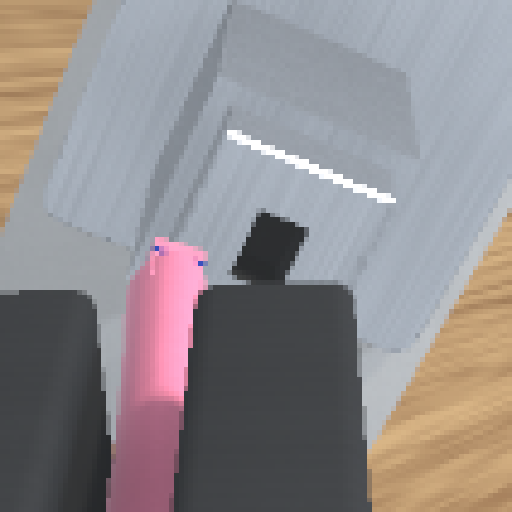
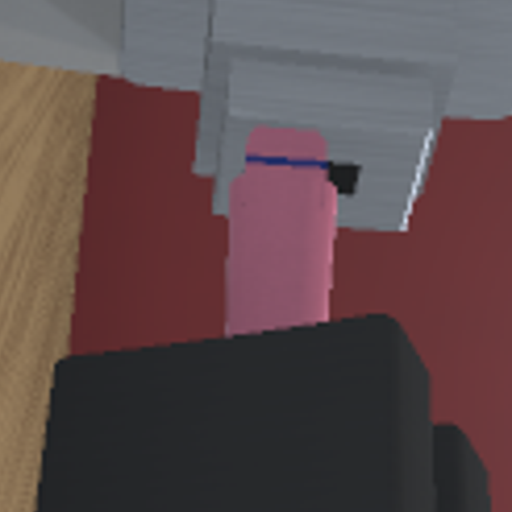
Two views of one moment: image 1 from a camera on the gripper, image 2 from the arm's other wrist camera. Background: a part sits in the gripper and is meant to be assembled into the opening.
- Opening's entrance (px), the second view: (319,176)
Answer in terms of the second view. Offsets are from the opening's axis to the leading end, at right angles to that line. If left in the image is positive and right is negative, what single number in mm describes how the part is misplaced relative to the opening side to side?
+3 mm
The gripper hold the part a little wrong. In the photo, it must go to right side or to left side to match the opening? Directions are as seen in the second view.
Right side
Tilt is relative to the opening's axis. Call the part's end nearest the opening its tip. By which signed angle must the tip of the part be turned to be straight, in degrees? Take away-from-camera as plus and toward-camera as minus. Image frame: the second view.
+3°
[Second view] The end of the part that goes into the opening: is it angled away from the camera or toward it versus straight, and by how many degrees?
Toward the camera, 3°
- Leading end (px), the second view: (286,139)
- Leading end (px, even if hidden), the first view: (167,267)
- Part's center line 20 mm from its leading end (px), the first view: (157,394)
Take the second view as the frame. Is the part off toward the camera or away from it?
toward
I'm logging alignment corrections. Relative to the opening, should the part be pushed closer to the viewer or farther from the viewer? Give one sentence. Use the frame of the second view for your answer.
It should be pushed farther from the viewer.
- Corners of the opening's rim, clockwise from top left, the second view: (283,157), (361,164), (354,195), (277,188)
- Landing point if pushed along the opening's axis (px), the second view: (287,118)
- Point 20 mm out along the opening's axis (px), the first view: (262,371)
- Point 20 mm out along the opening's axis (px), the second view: (313,360)
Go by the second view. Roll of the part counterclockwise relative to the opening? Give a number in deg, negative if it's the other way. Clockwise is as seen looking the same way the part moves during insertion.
3
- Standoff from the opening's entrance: 2 mm
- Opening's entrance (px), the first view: (269,252)
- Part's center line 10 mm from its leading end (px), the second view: (281,234)
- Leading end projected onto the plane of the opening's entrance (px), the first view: (169,254)
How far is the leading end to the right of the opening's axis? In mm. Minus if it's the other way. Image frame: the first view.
-9
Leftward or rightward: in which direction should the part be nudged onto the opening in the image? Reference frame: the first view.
Rightward
